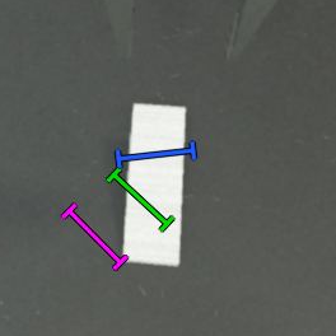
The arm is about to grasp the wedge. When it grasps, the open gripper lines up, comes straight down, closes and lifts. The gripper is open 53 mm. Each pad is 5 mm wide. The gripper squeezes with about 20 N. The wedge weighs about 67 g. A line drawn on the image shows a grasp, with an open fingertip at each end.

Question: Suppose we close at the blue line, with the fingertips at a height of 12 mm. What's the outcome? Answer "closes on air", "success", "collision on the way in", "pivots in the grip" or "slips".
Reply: success
